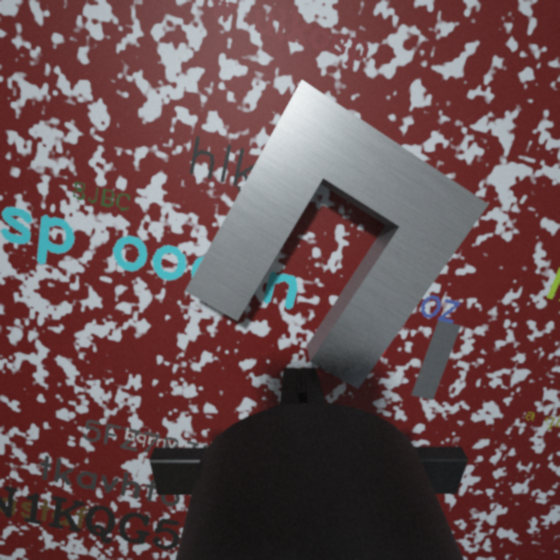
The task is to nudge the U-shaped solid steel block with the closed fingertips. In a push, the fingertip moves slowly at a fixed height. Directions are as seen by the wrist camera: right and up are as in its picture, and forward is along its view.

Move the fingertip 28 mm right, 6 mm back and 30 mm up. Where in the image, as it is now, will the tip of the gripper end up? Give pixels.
[356, 319]

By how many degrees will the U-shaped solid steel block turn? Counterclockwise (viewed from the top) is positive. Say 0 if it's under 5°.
18

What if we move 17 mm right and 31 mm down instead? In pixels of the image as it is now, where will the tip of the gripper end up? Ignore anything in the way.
[332, 435]

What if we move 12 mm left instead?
[276, 375]

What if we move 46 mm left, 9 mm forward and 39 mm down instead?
[214, 443]
